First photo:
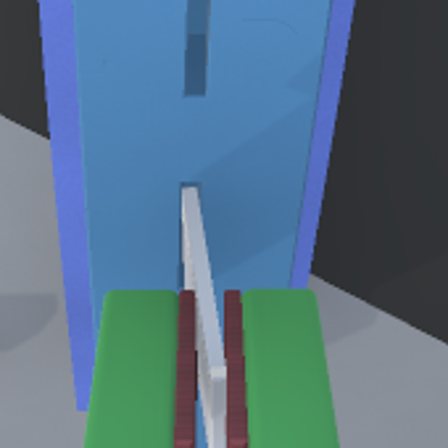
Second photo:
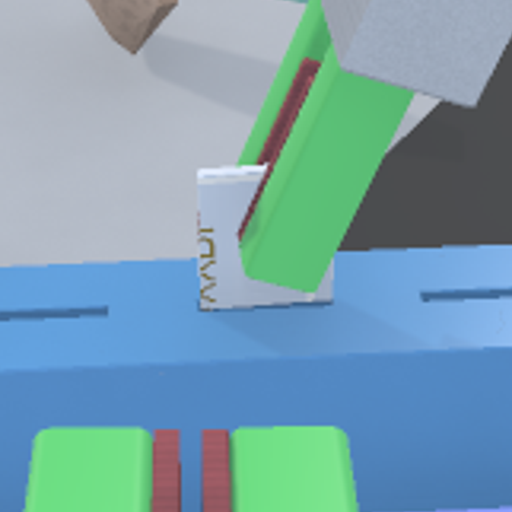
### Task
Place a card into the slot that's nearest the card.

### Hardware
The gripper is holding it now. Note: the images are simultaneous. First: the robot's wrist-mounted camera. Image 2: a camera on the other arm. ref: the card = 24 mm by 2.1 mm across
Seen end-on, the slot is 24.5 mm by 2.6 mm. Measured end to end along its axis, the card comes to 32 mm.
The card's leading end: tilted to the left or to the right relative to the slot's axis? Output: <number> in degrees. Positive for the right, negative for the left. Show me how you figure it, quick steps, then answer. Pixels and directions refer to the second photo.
Leading end at (266, 301)
10 mm back along its center line: (266, 261)
If it were straight, that would be at (266, 257)
The difference has a component of 0.2 px to the right
At about 5.59 px/mm, that's 0.2 / 5.59 = 0.0 mm
Its tail end leans asin(0.0 / 10) = 0° that way
=> 0
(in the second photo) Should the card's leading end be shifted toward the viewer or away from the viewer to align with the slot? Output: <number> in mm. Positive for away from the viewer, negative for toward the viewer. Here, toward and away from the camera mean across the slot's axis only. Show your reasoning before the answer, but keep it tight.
The second photo: leading end at (266, 301), slot at (265, 303)
The first photo: leading end at (190, 240), slot at (190, 239)
Let g be the gap along the axis, d the offset away from the second photo's camera, and s the offset to the right in the second photo
s ≈ 0.2 mm
In the second photo it looks 0.3 mm out along the axis: 0.79 g + 0.61 d = 0.3
In the first photo it looks 0.0 mm across the axis (right is positive): -1.0 d + 0.1 s = 0.0
Solving: g = 0.4 mm, d = 0.0 mm
=> 0.0
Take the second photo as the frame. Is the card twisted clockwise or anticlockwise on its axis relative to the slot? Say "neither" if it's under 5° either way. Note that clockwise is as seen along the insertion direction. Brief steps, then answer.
Across its leading end, its midline runs from (200, 306) to (331, 296)
Matched to the slot, that would run from (200, 304) to (331, 298)
So it's rolled about 2° anticlockwise
=> neither
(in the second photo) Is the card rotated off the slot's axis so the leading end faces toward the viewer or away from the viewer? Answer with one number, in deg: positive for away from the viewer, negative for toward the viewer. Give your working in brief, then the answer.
Leading end at (266, 301)
10 mm back along its center line: (266, 261)
If it were straight, that would be at (266, 257)
The difference has a component of 4.2 px toward the viewer
At about 3.31 px/mm, that's 4.2 / 3.31 = 1.3 mm
Its tail end leans asin(1.3 / 10) = 7° that way, so its leading end points away from the viewer
=> 7
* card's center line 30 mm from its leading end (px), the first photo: (217, 414)
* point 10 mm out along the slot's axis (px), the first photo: (189, 293)
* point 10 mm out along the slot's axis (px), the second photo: (265, 259)
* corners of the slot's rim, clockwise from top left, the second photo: (198, 302), (331, 296), (332, 304), (198, 310)
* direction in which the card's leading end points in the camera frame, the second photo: [0.01, 0.68, 0.74]
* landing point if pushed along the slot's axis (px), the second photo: (266, 303)
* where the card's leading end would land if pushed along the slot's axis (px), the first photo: (190, 238)
